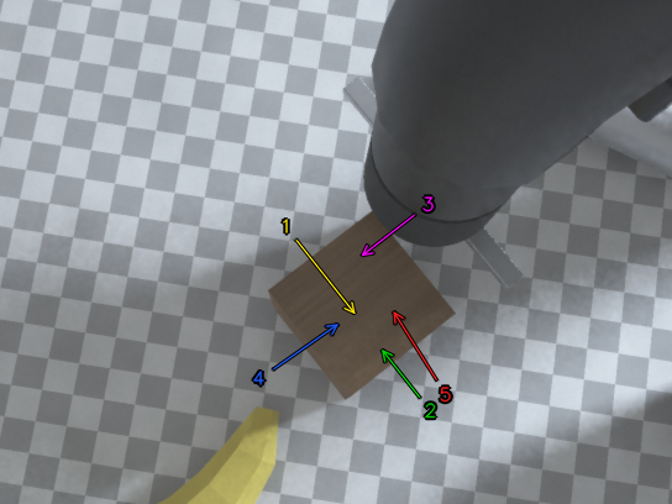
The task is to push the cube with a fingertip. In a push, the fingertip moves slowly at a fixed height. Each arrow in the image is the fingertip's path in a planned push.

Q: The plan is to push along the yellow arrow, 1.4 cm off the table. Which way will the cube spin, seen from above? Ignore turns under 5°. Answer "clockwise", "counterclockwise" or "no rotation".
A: no rotation
